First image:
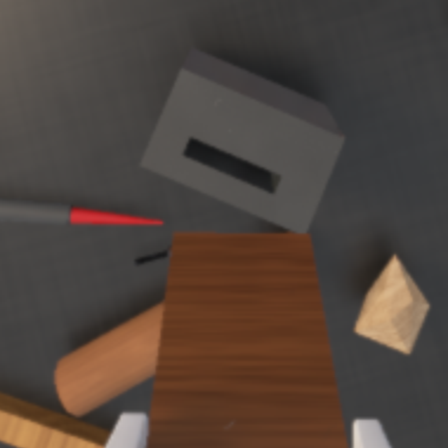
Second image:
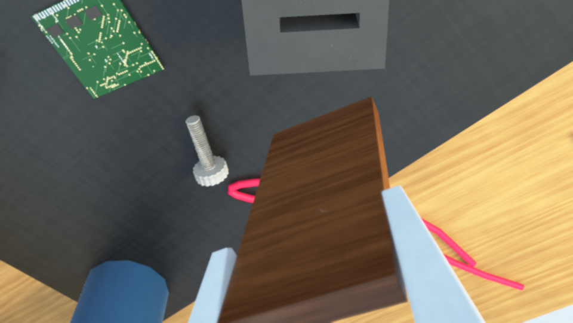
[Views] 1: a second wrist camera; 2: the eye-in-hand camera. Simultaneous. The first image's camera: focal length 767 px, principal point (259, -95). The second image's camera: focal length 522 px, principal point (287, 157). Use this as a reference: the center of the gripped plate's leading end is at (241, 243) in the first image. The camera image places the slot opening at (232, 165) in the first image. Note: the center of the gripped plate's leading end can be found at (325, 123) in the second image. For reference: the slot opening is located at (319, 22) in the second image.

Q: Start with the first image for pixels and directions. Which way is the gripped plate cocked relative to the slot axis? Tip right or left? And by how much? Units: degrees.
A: 1° left

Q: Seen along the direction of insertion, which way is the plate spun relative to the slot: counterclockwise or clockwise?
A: It's spun counterclockwise.

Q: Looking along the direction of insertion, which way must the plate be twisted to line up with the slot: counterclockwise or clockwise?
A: clockwise

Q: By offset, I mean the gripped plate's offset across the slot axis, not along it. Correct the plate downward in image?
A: Yes

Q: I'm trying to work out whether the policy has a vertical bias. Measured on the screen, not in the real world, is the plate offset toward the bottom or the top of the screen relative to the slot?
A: Top

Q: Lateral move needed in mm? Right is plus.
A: -3 mm

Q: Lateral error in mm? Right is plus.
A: 3 mm

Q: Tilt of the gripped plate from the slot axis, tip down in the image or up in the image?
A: Up

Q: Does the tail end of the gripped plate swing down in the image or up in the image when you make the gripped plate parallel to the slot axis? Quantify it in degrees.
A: 12° up
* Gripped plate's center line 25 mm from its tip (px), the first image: (243, 304)
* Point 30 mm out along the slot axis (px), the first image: (231, 189)
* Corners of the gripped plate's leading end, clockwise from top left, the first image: (173, 232), (309, 233), (308, 255), (173, 254)
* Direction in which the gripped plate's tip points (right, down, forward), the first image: [-0.04, -0.15, 0.99]
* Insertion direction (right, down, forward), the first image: [-0.03, 0.06, 1.00]
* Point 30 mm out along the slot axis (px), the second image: (323, 50)
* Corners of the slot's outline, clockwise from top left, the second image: (279, 17), (359, 12), (359, 28), (280, 32)
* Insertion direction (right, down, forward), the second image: [0.00, -0.60, 0.80]
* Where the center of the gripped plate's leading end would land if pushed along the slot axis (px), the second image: (314, 27)
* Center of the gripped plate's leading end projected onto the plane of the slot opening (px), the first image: (240, 162)

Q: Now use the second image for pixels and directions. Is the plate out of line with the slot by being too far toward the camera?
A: No

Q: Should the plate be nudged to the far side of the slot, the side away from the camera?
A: No
